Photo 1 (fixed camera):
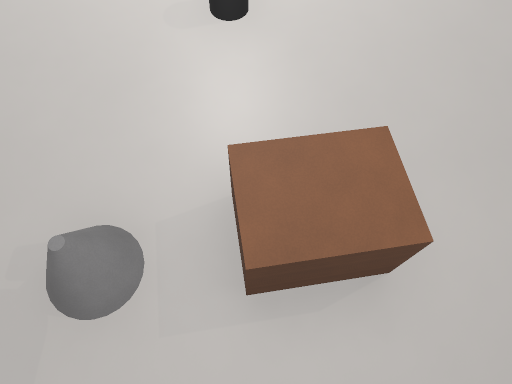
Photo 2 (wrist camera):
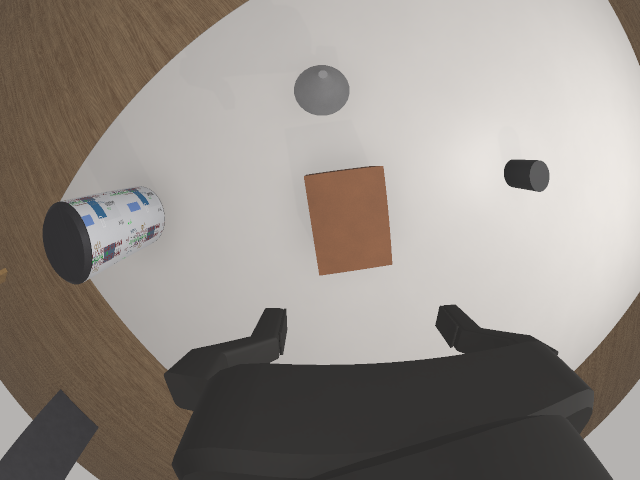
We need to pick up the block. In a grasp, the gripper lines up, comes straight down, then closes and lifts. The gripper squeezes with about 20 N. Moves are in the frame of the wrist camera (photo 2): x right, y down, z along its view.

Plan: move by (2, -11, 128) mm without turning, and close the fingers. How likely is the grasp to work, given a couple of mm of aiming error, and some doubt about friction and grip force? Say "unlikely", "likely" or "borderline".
unlikely

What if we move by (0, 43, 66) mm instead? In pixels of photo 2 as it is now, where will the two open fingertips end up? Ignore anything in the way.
(299, 349) and (396, 347)

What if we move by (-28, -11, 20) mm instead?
(238, 285) and (372, 287)

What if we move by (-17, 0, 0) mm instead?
(250, 317) and (404, 318)

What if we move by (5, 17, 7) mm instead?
(299, 349) and (437, 343)
